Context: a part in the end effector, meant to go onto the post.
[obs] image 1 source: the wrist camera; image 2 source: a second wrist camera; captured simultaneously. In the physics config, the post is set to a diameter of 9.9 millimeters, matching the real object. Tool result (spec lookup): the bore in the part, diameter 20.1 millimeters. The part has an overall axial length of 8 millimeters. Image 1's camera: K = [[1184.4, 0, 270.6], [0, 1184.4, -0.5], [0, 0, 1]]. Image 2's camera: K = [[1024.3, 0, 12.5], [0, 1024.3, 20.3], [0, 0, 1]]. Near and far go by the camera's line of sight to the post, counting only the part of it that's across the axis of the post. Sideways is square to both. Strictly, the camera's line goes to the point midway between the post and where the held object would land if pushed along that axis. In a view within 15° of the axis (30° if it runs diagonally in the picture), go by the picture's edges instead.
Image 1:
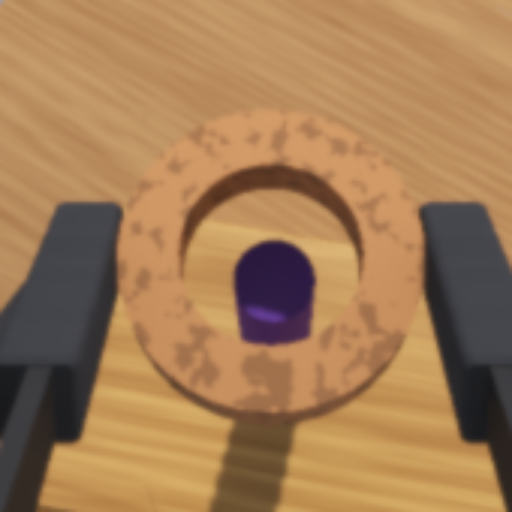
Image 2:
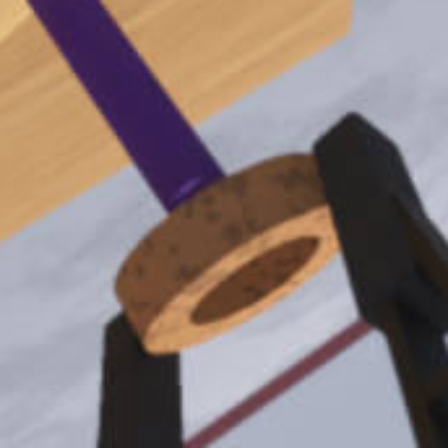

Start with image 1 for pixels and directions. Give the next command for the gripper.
It's lined up and straight, so push it straight on.
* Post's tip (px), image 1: (274, 279)
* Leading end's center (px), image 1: (271, 273)
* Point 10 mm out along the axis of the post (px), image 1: (273, 255)
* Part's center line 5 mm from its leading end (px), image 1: (271, 260)
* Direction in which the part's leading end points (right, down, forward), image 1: [0.00, 0.48, 0.88]
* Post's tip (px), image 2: (196, 193)
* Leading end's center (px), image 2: (219, 229)
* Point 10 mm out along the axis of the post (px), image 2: (237, 253)
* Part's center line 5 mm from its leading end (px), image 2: (240, 260)
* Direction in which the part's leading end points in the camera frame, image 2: [-0.45, -0.71, 0.54]
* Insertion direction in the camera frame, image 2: [-0.45, -0.70, 0.55]
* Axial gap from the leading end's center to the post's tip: 6 mm
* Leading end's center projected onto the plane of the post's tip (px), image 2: (194, 192)
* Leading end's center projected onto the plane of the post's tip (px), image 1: (271, 287)
